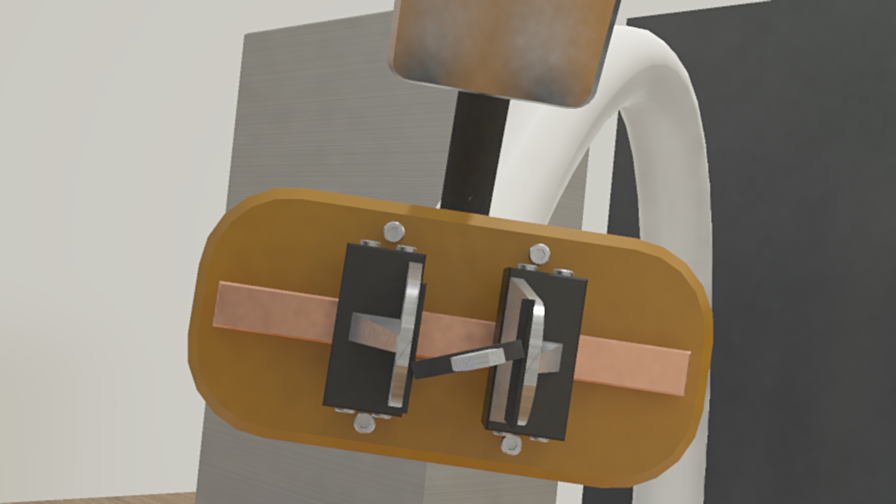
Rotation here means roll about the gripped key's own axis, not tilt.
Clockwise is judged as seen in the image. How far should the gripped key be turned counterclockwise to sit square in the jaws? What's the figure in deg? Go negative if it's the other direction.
-20.1

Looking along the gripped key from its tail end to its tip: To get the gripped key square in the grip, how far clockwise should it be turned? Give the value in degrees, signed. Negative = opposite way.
-20.1
